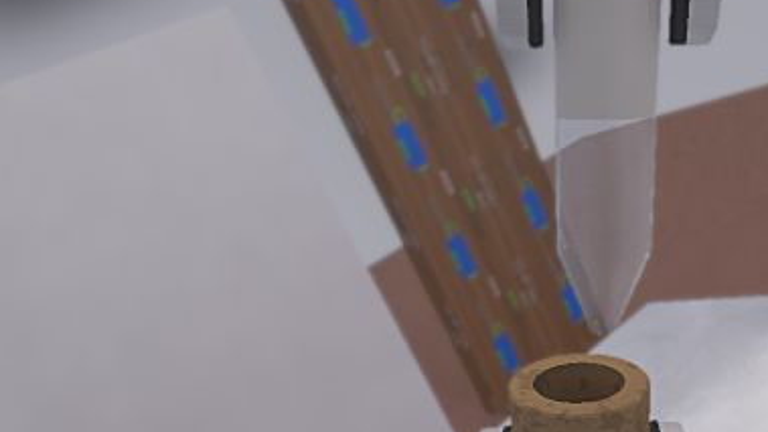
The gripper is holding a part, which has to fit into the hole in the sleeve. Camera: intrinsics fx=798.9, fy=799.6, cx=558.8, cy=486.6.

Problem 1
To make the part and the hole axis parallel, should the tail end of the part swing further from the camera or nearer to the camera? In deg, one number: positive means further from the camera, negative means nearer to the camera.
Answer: -5
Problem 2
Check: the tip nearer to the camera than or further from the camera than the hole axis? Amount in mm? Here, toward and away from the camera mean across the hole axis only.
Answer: further, 2.4 mm
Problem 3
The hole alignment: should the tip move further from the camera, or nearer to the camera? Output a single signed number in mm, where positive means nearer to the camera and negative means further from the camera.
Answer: 2.4
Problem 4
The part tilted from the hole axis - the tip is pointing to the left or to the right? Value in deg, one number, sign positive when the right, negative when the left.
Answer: -2
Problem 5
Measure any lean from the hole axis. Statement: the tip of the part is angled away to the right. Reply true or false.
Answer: false
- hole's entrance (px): (578, 381)
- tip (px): (602, 331)
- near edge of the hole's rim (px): (578, 403)
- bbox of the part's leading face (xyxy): [591, 328, 614, 334]
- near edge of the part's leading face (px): (603, 334)
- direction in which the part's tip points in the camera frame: [0.01, 0.88, 0.47]
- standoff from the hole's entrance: 6.7 mm
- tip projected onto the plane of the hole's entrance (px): (603, 373)
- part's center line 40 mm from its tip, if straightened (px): (597, 10)
